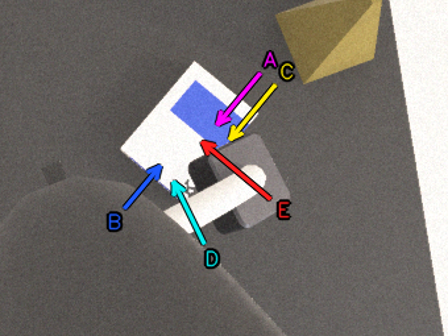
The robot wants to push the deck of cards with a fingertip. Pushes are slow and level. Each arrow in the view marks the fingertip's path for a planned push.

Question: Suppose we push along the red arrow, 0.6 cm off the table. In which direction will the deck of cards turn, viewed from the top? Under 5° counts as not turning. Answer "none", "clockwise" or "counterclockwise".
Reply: none
